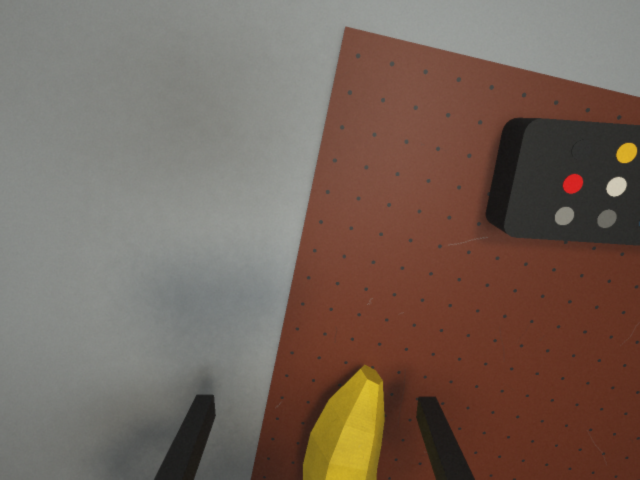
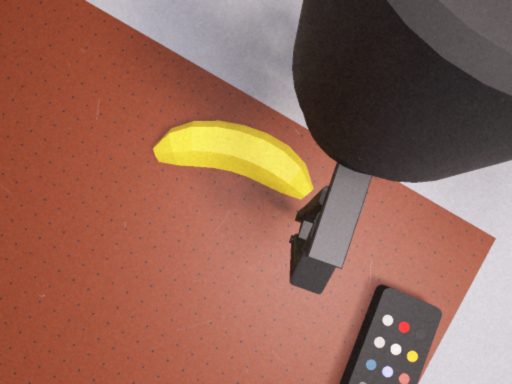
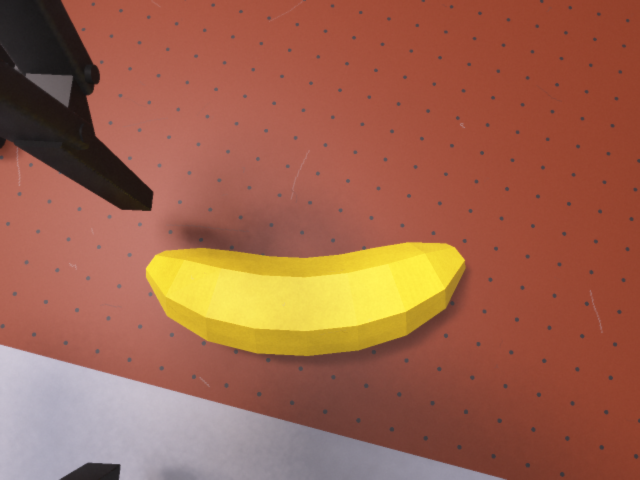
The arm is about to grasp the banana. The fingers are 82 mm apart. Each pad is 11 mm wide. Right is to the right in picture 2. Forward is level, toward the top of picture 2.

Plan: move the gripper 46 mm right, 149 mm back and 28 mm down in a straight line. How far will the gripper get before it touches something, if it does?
About 105 mm
